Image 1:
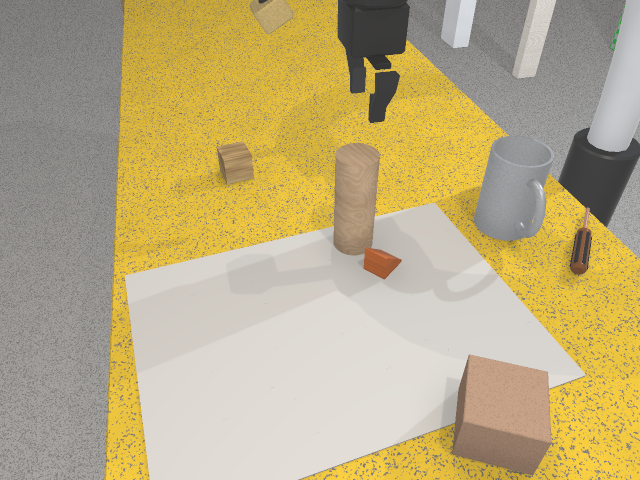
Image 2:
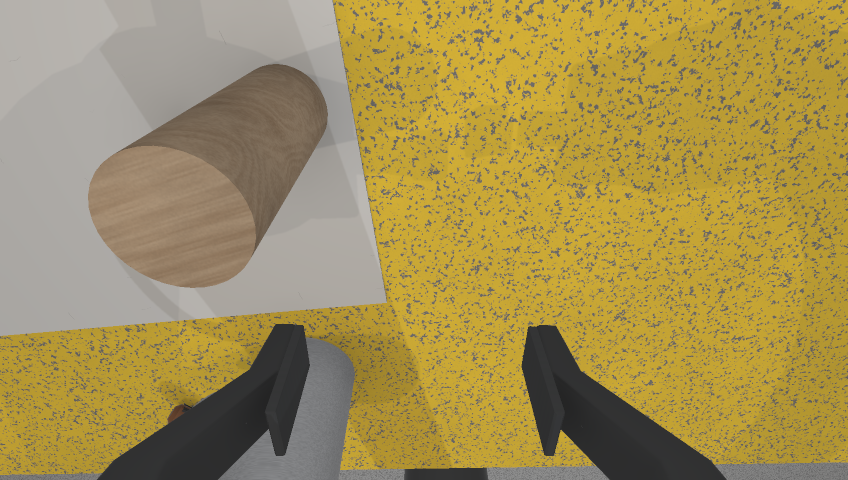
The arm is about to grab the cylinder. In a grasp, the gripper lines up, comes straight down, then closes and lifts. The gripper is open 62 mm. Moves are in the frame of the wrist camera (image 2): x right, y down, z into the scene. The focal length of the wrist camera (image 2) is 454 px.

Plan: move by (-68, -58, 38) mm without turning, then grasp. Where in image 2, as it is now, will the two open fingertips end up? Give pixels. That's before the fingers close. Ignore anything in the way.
(147, 163) and (317, 165)

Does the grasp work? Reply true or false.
true
